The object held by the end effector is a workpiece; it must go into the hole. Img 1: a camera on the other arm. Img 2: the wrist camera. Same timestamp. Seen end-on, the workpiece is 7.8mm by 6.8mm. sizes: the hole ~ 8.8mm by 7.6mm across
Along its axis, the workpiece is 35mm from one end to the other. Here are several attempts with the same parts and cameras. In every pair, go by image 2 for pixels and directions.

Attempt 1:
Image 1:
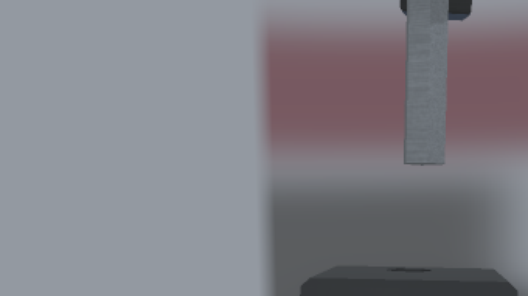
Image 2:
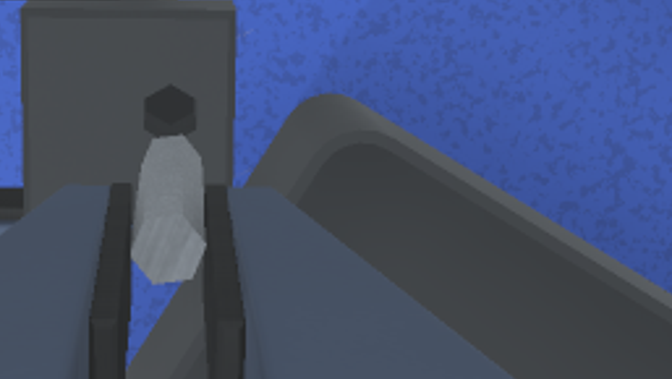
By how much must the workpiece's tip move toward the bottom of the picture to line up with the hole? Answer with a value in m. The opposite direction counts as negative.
-0.0023
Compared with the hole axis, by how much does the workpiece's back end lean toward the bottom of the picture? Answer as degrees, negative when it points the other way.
0.1
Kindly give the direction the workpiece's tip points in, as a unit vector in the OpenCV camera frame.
[0.00, -0.21, 0.98]

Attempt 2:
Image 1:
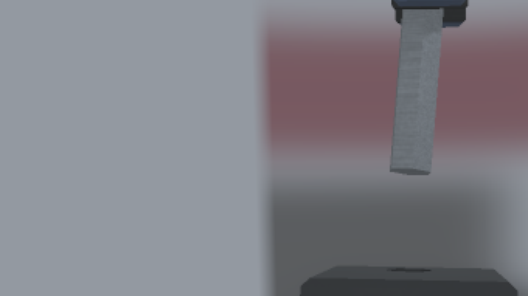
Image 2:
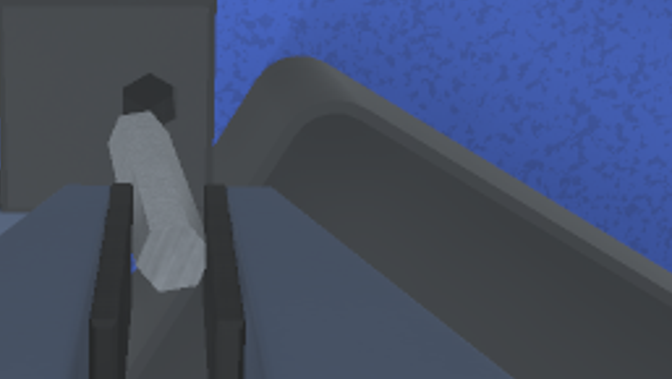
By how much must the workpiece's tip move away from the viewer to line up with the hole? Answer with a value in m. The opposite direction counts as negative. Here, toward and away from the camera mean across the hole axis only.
0.0002
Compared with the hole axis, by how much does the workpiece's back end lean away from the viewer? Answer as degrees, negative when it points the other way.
3.6
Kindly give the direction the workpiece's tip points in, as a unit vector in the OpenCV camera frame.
[-0.13, -0.32, 0.94]

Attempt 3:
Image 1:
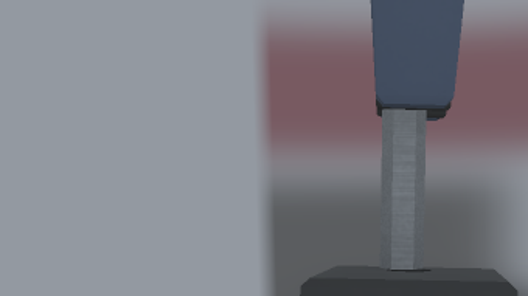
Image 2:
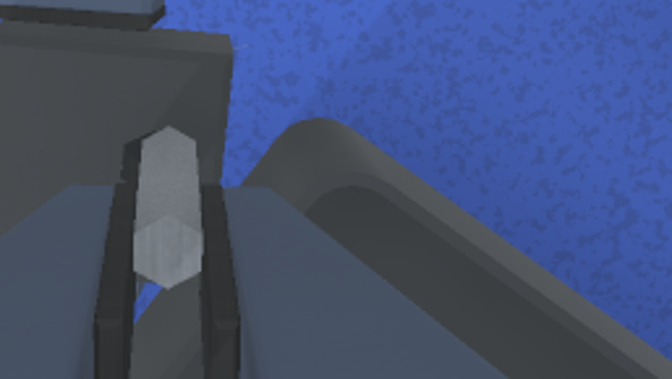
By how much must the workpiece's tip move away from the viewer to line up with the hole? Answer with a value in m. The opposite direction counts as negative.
0.0013
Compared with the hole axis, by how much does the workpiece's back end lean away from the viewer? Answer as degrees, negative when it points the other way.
0.0
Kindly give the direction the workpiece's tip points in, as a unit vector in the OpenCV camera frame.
[-0.01, -0.24, 0.97]

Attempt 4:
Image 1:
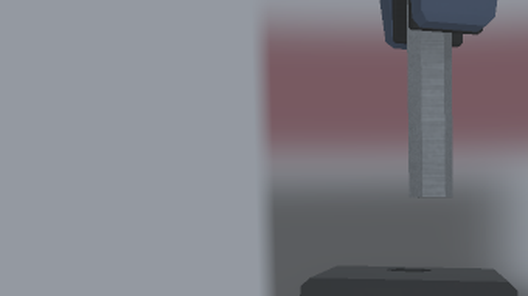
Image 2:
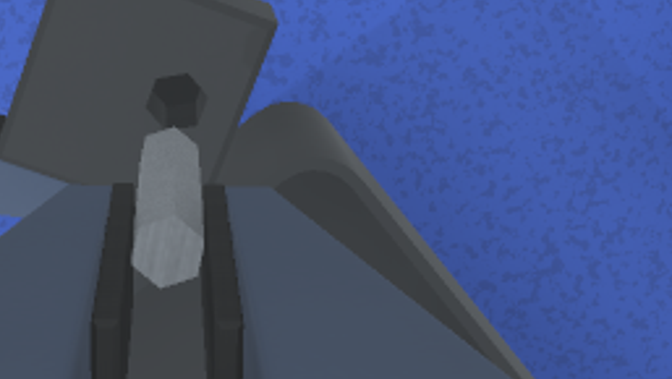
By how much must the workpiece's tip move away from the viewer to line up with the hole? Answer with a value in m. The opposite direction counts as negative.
-0.0036
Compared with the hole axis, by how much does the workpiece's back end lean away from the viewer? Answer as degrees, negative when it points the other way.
-1.8
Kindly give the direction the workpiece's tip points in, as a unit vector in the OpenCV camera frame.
[-0.01, -0.24, 0.97]
